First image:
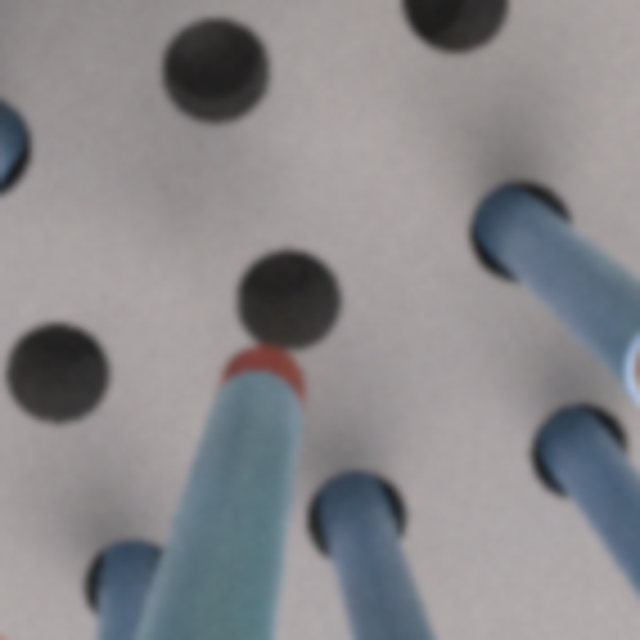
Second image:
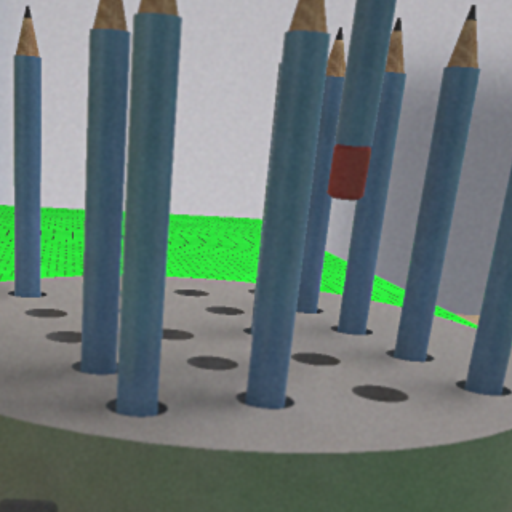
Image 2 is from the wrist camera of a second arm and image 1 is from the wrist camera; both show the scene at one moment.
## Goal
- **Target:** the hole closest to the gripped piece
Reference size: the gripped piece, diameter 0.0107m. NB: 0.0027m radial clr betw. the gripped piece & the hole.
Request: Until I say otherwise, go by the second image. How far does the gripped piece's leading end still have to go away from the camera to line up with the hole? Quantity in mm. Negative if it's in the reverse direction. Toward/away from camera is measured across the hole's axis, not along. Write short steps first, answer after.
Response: Leading end at (344, 197), hole at (315, 359)
Gap along the axis ≈ 51.1 mm
Pushed straight in, it lands at (321, 364)
Its miss has a component of 4.5 px nearer to the camera
Scale that way ≈ 0.77 px/mm
Offset = 4.5 / 0.77 = 5.8 mm
So: 5.8

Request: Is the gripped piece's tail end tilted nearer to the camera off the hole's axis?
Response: yes

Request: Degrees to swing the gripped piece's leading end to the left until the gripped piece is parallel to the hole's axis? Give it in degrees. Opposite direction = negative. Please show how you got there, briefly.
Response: Leading end at (344, 197)
30 mm back along its center line: (362, 87)
If it were straight, that would be at (360, 87)
The difference has a component of 2.0 px to the right
At about 3.63 px/mm, that's 2.0 / 3.63 = 0.6 mm
Its tail end leans asin(0.6 / 30) = 1° that way, so its leading end points to the left
So: -1
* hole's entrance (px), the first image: (288, 300)
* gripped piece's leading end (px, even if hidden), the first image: (263, 385)
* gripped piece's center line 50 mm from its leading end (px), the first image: (236, 504)
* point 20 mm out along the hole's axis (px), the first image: (297, 328)
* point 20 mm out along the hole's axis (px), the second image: (324, 298)
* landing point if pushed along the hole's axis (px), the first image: (247, 304)
